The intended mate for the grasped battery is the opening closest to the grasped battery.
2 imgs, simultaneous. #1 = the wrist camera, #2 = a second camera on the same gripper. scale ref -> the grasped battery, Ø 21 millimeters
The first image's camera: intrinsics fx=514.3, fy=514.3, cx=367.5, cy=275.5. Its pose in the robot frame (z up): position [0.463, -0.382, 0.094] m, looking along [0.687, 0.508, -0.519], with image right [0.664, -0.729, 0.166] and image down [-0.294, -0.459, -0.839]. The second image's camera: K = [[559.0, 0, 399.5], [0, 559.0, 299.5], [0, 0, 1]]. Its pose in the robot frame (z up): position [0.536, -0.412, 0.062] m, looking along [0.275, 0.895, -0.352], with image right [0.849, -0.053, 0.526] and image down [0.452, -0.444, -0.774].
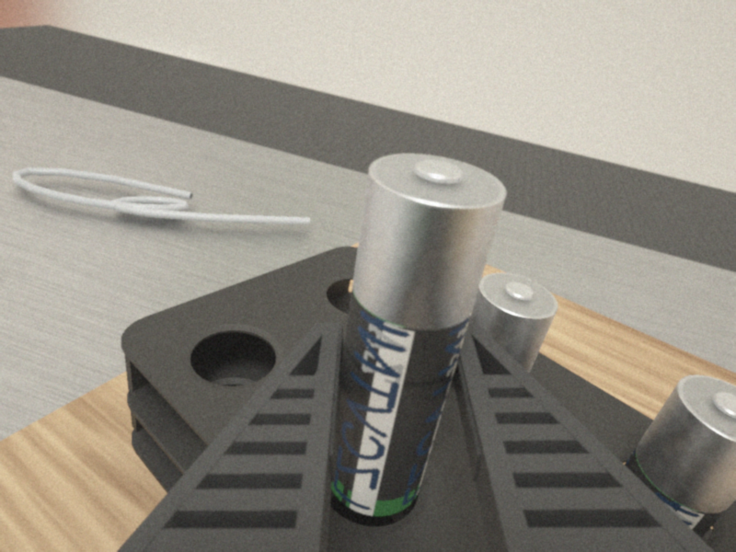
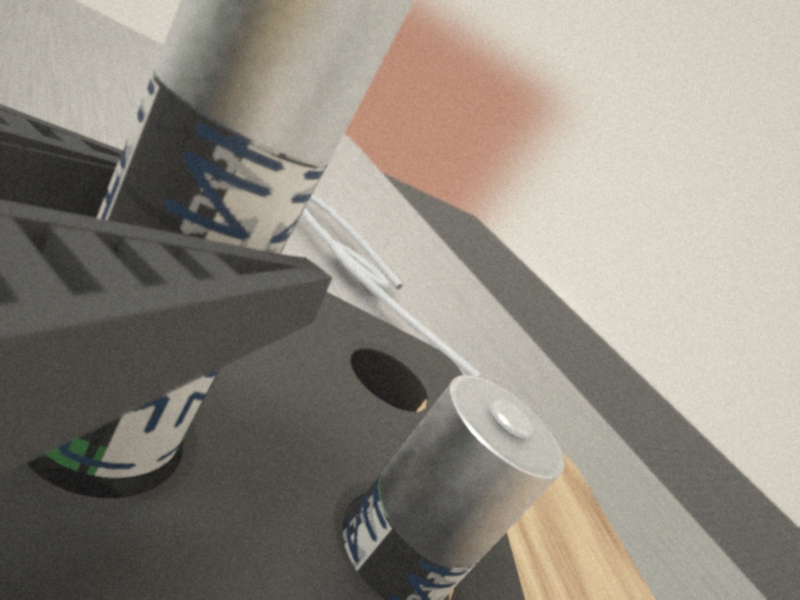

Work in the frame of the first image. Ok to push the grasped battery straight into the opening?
Yes. It's lined up and straight, so guide it straight in.
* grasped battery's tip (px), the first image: (373, 473)
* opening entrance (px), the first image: (370, 476)
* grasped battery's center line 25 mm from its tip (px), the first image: (391, 391)
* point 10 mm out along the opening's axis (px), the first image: (377, 446)
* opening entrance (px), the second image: (107, 429)
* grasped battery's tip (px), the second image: (108, 421)
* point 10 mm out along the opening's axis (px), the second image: (131, 379)
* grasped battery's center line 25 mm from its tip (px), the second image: (171, 282)
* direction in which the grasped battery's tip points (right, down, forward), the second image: [-0.51, 0.79, 0.34]
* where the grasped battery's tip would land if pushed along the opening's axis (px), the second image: (102, 432)
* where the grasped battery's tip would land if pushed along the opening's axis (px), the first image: (372, 479)
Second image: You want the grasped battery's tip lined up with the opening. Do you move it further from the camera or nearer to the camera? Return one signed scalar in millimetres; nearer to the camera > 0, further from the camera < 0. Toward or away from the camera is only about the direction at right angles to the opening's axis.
-0.8
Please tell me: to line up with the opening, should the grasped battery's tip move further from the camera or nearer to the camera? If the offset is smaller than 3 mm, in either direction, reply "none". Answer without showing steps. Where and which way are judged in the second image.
none
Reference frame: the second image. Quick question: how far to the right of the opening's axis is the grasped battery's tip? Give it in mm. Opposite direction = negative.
-0.4
